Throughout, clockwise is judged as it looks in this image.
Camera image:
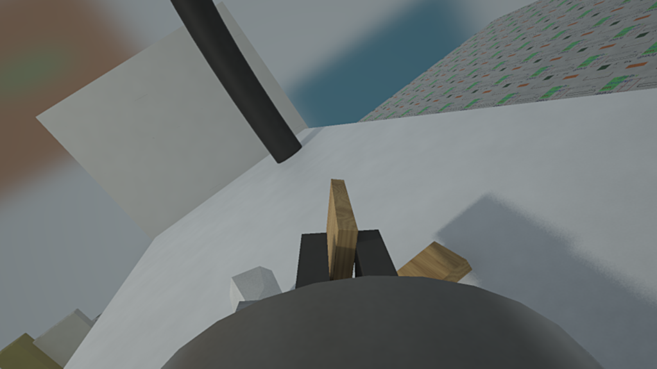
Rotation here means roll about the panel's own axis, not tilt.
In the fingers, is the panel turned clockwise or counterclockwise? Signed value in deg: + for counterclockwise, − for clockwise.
-8
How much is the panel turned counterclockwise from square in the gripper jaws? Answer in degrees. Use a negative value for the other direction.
-8
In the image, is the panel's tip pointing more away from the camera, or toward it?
Away
